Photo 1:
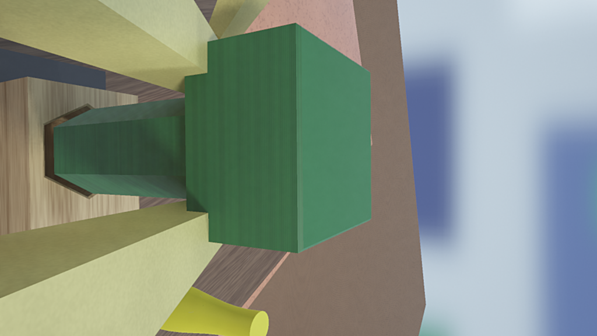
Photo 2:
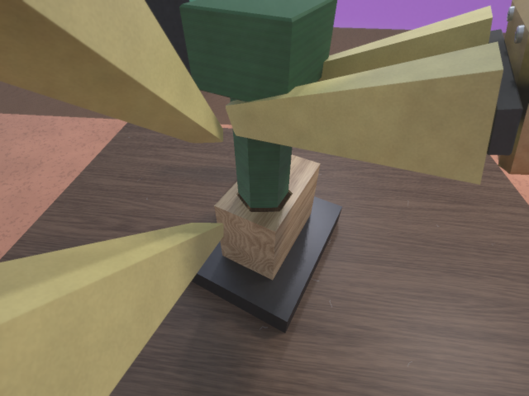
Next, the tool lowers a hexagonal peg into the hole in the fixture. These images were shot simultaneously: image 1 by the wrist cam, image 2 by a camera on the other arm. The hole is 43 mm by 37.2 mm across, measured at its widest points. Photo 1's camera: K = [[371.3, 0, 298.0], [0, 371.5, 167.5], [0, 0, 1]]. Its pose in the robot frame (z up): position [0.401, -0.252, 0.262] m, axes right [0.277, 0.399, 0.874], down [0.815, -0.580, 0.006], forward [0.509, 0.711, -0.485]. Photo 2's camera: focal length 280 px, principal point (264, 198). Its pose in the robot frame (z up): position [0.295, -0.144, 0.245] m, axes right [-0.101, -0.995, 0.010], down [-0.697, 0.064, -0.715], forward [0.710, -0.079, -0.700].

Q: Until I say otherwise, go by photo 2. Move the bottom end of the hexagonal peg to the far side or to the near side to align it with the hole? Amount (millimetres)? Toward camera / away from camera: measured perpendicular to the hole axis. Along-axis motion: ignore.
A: Near side, 0.5 mm
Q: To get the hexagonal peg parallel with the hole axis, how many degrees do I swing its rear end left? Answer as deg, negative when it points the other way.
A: 0
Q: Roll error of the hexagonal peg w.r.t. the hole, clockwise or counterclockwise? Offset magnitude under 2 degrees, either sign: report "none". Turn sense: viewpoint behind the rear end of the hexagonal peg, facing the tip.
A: none
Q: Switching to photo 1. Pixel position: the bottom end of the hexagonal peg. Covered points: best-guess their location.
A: (91, 151)
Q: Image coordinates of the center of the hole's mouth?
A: (88, 151)
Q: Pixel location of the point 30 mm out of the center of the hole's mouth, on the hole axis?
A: (130, 150)
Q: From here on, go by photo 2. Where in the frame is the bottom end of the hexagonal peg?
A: (263, 193)
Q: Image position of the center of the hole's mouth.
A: (264, 193)
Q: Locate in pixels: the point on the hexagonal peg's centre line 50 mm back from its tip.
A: (263, 139)
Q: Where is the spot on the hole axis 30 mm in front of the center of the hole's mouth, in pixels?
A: (265, 163)
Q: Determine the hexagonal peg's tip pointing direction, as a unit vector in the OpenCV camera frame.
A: [0.00, 0.71, 0.70]
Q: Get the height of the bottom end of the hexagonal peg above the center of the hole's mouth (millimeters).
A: 0.3 mm
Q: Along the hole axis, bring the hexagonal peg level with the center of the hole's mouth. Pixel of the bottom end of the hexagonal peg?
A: (263, 193)
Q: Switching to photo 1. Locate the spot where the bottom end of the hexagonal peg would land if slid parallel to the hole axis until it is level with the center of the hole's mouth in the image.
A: (90, 151)
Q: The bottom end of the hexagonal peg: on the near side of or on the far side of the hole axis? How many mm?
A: Far side, 1.2 mm
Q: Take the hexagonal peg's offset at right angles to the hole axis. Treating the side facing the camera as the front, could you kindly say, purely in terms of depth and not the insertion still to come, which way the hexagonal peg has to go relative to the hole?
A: Toward the front
